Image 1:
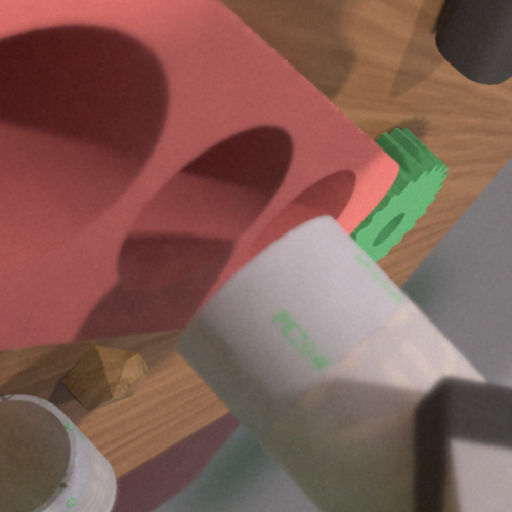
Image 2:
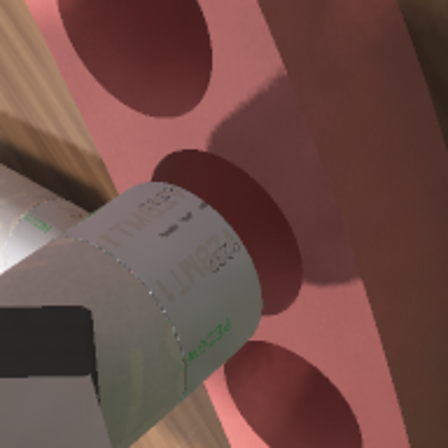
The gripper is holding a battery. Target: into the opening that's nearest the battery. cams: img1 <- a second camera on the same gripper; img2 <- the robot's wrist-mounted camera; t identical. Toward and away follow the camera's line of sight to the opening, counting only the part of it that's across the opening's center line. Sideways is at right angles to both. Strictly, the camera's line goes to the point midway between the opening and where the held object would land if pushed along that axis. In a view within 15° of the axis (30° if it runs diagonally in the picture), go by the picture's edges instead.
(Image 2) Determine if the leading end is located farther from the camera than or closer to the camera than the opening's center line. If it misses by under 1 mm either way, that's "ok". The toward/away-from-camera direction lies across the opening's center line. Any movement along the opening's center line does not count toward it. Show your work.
Image 2: leading end at x=185, y=267, opening at x=222, y=236
Image 1: leading end at x=257, y=283, opening at x=211, y=210
Let g be the gap along the axis, d the offset away from image 2's camera, and s the offset downward in image 2
s ≈ -0.1 mm
In image 2 it looks 6.5 mm out along the axis: 0.82 g + 0.58 d = 6.5
In image 1 it looks 10.6 mm out along the axis: 0.92 g - 0.27 d - 0.28 s = 10.6
Solving: g = 10.4 mm, d = -3.6 mm
=> Closer

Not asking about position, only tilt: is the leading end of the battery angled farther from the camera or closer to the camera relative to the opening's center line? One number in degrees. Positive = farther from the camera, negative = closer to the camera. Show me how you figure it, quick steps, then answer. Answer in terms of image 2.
Leading end at x=185, y=267
10 mm back along its center line: x=135, y=307
If it were straight, that would be at x=134, y=310
The difference has a component of 2.9 px closer to the camera
At about 3.6 px/mm, that's 2.9 / 3.6 = 0.8 mm
Its tail end leans asin(0.8 / 10) = 5° that way, so its leading end points farther from the camera
=> 5

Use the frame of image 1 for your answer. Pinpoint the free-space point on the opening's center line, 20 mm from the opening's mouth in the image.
x=319, y=317

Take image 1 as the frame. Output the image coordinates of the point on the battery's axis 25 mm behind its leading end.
x=388, y=425

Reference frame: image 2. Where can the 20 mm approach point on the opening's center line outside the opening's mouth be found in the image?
x=127, y=317

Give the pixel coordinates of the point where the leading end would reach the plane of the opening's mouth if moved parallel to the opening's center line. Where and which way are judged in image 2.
x=233, y=226

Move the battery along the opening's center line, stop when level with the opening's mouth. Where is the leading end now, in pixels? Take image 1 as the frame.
x=202, y=229
